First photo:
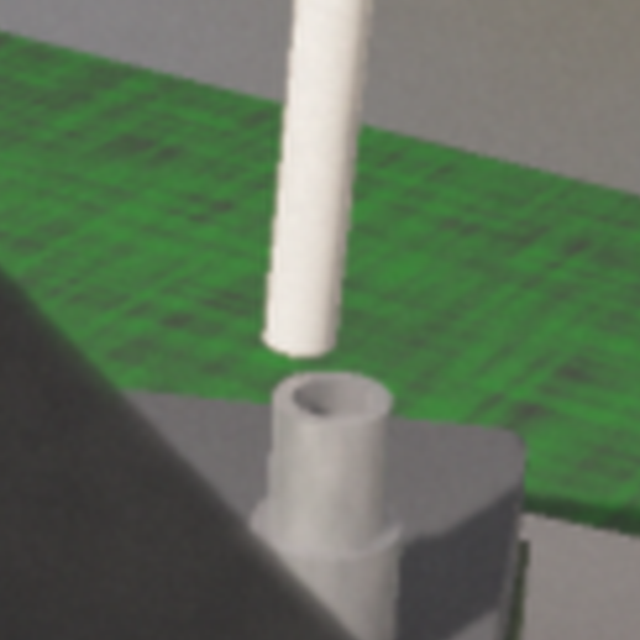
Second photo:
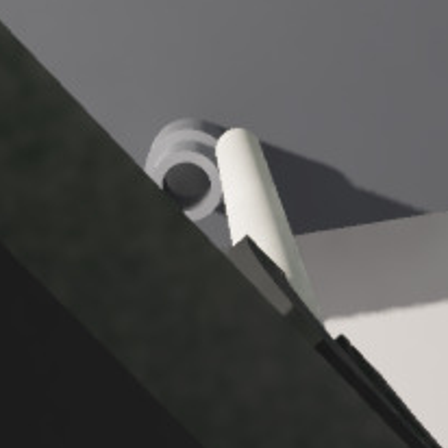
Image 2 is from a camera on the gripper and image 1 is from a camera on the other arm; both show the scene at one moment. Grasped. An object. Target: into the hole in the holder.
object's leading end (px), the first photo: (300, 339)
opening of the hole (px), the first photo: (332, 398)
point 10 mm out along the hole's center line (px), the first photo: (335, 316)
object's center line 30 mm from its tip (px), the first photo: (325, 88)
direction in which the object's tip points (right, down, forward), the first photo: [-0.09, 0.86, 0.49]
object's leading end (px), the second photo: (238, 150)
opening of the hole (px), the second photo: (186, 186)
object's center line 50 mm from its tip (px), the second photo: (255, 215)
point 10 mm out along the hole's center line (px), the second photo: (184, 196)
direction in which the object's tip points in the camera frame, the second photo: [-0.04, -0.26, 0.96]
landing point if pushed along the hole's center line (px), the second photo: (238, 149)
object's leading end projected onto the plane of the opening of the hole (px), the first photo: (300, 352)

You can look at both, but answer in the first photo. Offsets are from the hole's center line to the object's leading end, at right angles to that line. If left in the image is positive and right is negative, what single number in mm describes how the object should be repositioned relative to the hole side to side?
-3.8 mm

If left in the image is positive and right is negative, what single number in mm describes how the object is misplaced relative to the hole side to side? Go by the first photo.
+3.8 mm

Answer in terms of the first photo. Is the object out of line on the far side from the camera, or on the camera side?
On the far side from the camera, 11.1 mm.

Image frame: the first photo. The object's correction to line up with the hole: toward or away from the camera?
Toward

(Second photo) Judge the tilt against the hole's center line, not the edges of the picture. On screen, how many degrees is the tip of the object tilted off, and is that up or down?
3°, up
